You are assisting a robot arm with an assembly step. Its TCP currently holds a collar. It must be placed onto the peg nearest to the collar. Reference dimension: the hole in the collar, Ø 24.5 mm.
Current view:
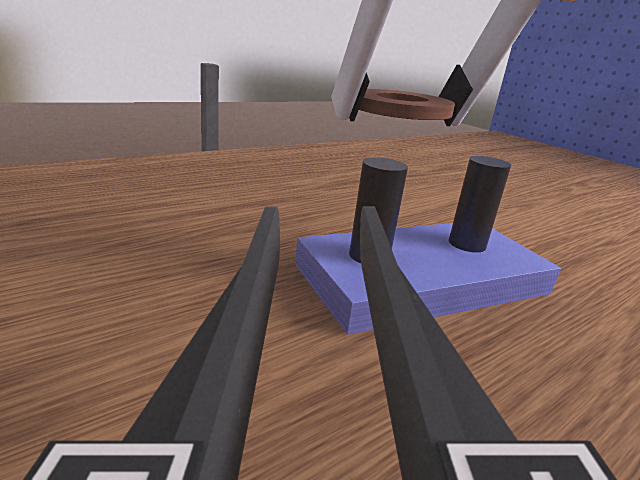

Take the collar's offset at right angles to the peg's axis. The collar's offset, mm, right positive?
2.6 mm
